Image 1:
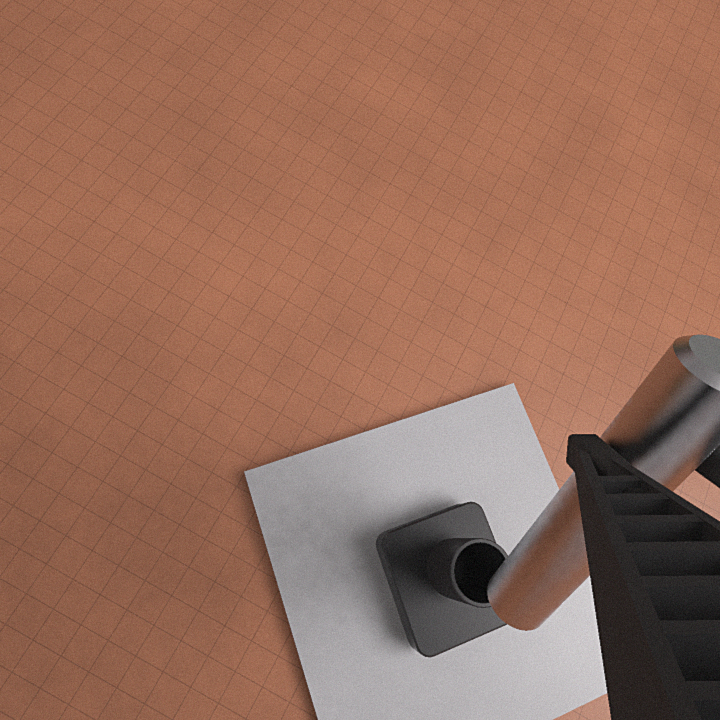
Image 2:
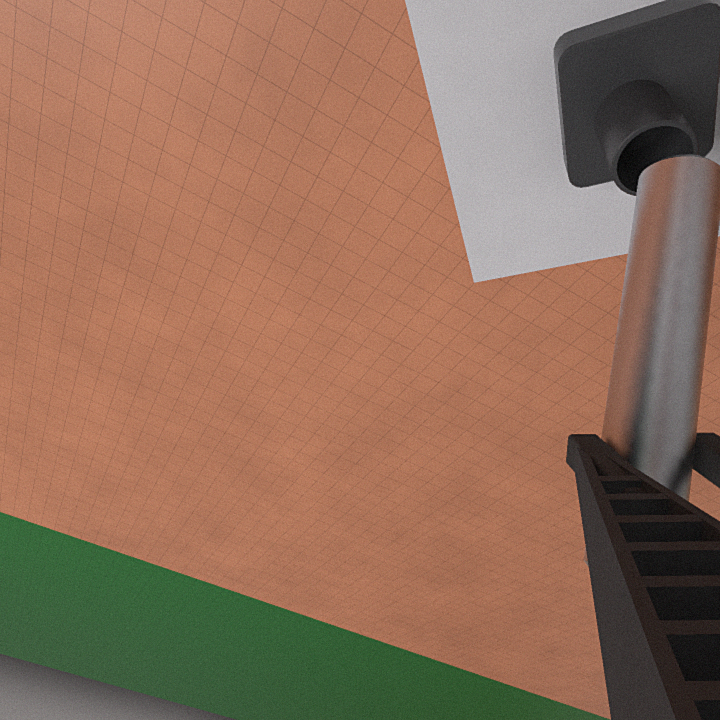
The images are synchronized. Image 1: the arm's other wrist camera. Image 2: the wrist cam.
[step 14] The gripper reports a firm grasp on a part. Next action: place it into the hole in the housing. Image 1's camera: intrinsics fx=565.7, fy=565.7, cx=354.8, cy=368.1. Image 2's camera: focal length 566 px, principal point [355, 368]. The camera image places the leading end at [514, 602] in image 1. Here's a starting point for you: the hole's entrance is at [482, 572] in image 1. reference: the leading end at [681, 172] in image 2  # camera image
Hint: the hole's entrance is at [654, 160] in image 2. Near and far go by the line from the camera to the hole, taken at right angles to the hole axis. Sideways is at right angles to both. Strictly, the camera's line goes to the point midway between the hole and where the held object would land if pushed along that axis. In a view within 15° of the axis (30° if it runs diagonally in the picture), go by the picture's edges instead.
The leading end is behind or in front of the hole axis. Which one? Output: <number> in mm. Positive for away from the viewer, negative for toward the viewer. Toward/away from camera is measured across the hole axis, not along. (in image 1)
+3
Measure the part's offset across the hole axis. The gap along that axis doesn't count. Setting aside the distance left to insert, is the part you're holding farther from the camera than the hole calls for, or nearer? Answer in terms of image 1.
Farther
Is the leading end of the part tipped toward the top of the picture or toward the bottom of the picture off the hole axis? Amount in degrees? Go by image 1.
32° down
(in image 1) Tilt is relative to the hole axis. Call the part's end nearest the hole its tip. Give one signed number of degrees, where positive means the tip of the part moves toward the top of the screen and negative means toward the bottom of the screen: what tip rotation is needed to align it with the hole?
32
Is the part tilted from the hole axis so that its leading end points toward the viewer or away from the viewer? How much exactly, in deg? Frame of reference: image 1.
1° toward
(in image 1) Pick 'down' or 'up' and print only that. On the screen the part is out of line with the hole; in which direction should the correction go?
up
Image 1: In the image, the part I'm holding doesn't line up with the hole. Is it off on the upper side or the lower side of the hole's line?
lower
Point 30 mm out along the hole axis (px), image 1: [517, 577]
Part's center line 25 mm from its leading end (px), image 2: [669, 262]
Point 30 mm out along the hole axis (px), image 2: [681, 214]
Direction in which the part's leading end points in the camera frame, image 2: [0.23, -0.95, 0.21]
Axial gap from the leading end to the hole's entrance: 23 mm
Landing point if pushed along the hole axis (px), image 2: [659, 134]
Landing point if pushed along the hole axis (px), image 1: [487, 595]
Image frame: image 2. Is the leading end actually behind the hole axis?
No
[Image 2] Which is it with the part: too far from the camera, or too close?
Too close to the camera, 7 mm.
